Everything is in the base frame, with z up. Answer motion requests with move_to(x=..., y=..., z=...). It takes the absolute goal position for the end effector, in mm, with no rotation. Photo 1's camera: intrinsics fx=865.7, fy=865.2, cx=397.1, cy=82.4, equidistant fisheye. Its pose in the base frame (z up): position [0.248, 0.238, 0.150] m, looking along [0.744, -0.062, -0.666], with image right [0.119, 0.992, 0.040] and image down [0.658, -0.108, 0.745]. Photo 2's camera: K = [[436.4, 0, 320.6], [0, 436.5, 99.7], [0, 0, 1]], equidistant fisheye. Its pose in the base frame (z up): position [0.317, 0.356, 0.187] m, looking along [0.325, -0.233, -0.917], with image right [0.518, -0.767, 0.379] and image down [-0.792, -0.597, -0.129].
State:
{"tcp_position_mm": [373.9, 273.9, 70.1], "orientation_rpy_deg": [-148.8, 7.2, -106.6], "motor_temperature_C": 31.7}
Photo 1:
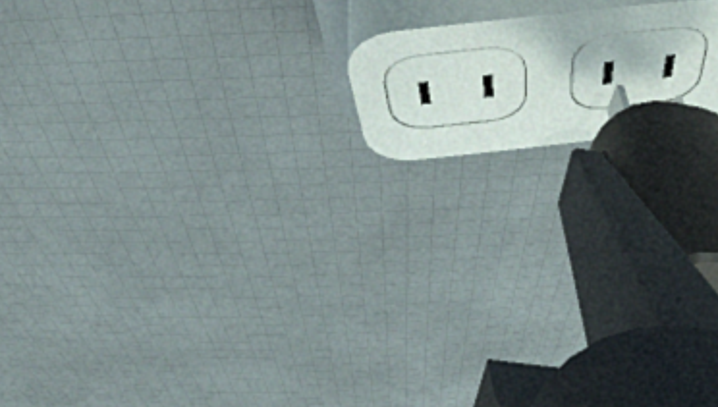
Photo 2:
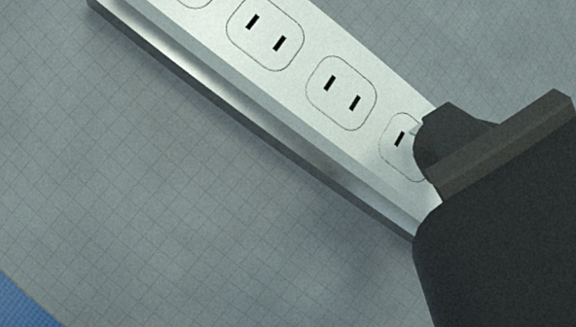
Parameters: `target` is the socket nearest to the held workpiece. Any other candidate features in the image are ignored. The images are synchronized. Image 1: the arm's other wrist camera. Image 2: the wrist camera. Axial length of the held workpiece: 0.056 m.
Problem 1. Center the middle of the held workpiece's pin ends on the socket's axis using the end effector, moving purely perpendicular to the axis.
move_to(x=370.8, y=273.8, z=70.1)
